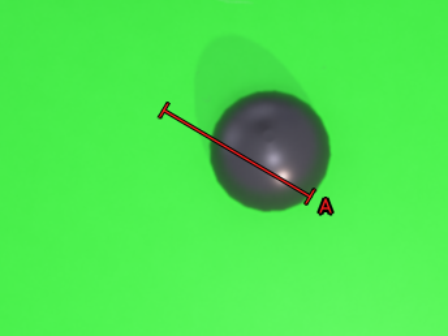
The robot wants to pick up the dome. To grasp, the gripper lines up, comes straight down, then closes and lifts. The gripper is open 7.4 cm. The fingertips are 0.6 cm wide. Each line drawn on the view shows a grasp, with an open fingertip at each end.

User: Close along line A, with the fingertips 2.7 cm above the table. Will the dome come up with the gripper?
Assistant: No.
